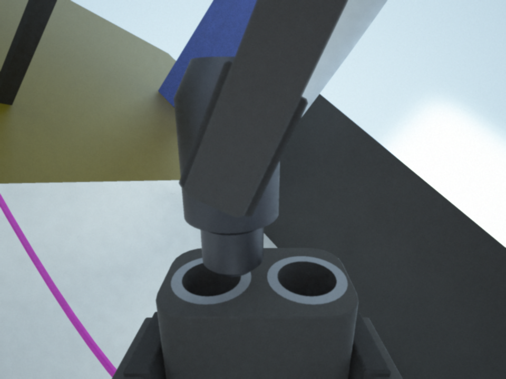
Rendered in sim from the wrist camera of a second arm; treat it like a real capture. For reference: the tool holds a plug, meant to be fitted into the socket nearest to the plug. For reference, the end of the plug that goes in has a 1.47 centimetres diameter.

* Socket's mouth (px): [211, 277]
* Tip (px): [233, 264]
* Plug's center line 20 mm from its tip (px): [231, 187]
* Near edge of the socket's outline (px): [211, 296]
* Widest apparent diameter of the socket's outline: 59 px
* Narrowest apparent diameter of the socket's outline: 35 px
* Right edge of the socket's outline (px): [240, 275]
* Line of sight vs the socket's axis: 55°
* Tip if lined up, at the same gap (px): [210, 260]
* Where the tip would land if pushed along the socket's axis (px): [233, 281]

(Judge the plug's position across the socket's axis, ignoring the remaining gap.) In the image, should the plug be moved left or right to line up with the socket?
Left

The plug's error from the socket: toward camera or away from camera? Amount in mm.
Toward camera, 2.5 mm.

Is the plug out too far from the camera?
No

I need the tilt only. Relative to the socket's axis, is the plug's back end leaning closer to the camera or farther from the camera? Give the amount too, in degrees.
0°
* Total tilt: 0°
